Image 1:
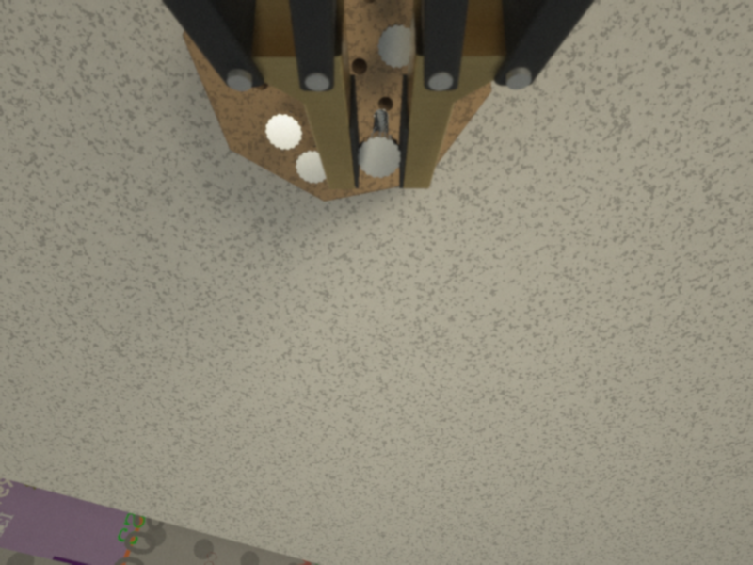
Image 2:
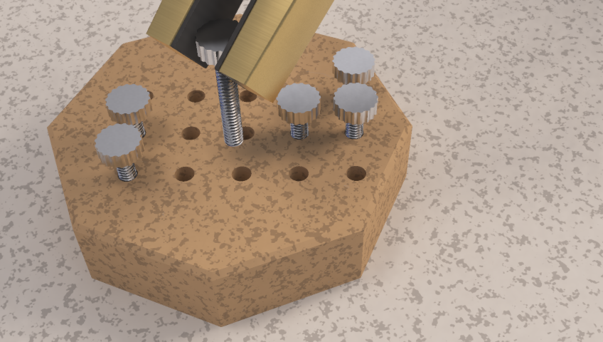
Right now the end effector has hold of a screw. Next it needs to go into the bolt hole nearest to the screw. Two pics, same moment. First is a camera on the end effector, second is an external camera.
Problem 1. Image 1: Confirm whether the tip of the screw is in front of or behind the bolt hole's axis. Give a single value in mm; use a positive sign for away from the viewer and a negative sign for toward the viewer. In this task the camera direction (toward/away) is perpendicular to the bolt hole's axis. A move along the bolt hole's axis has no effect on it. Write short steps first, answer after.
Image 1: tip at (381, 116), bolt hole at (385, 104)
Image 2: tip at (234, 140), bolt hole at (241, 173)
Let g be the gap along the axis, d the offset away from image 1's camera, and s the offset to the right in image 1
s ≈ -1.2 mm
In image 1 it looks 3.8 mm out along the axis: 0.3 g + 0.95 d + 0.01 s = 3.8
In image 2 it looks 8.7 mm out along the axis: 0.67 g - 0.51 d - 0.54 s = 8.7
Solving: g = 12.2 mm, d = 0.2 mm
So: 0.2
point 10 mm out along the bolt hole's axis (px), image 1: (385, 113)
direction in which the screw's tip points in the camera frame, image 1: [0.03, -0.59, 0.80]
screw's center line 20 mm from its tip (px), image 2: (227, 82)
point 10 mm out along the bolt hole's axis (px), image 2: (238, 148)
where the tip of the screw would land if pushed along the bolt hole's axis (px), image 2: (237, 172)
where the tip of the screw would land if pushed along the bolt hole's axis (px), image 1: (382, 104)
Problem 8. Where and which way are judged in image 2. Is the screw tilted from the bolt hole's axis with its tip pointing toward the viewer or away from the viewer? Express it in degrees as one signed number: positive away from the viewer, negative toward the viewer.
0
